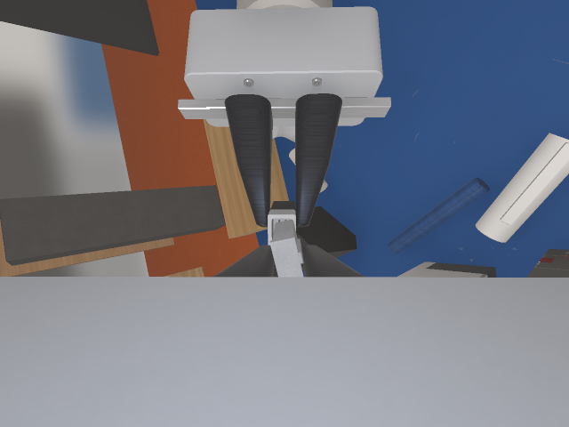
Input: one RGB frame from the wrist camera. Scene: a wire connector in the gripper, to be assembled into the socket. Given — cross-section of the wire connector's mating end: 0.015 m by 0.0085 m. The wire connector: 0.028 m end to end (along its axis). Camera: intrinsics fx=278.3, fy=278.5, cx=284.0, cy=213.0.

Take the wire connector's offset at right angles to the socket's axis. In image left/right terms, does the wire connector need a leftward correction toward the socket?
Yes
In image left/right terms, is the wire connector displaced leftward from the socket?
No
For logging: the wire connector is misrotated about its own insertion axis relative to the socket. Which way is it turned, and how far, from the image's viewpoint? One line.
counterclockwise 12 degrees
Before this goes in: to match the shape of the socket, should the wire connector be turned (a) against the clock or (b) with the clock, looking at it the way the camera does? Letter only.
b
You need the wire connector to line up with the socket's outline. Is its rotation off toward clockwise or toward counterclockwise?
It's off toward counterclockwise.
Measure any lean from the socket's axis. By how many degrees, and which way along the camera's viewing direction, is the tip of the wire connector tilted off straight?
2° toward the camera
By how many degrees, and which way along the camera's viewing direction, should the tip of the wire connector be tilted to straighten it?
2° away from the camera
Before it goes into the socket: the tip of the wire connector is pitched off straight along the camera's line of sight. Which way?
Toward the lens
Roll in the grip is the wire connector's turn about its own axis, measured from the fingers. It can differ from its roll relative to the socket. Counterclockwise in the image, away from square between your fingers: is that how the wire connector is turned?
Yes
